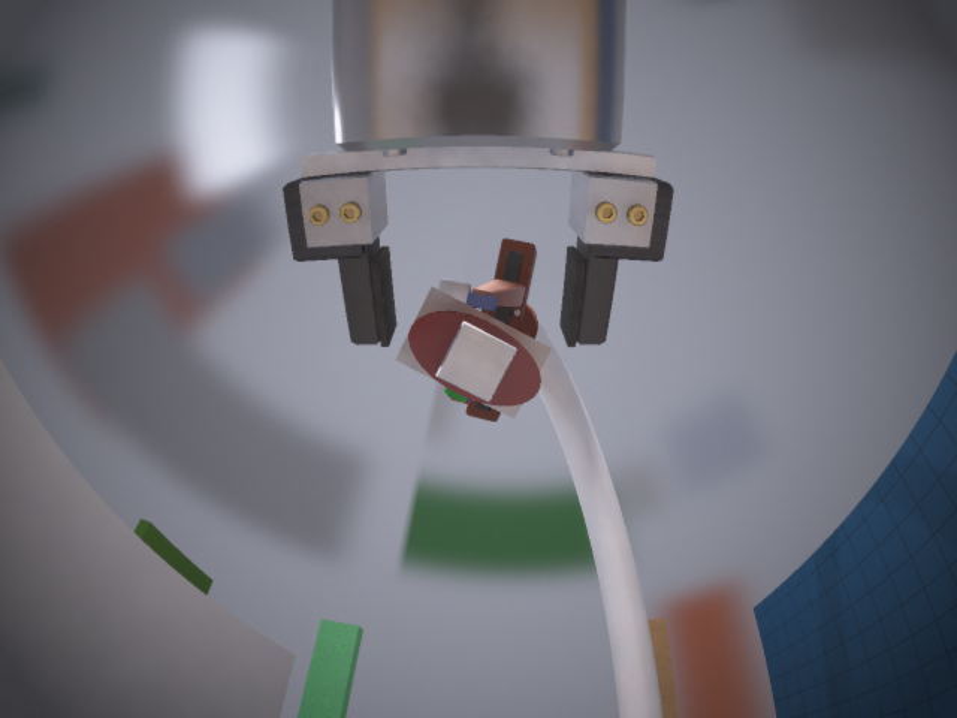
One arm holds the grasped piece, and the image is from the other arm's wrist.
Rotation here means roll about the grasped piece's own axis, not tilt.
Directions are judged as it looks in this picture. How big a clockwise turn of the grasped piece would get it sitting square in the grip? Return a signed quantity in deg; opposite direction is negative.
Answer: -16
